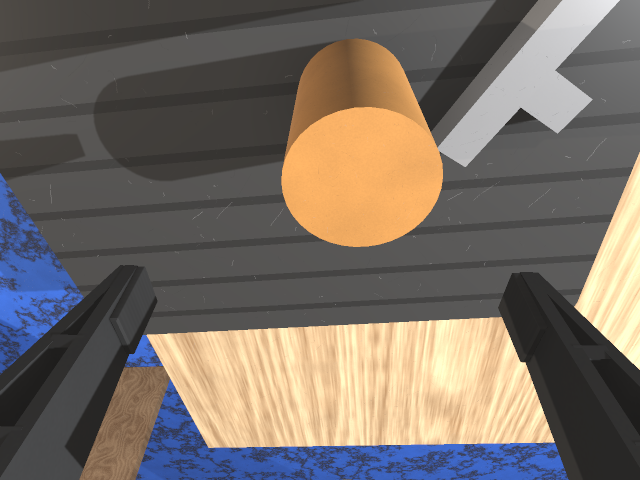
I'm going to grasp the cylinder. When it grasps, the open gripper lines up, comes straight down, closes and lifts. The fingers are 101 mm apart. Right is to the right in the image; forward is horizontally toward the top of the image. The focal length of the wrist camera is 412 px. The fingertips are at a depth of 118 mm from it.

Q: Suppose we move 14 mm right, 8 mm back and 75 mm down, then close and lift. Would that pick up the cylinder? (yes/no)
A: yes
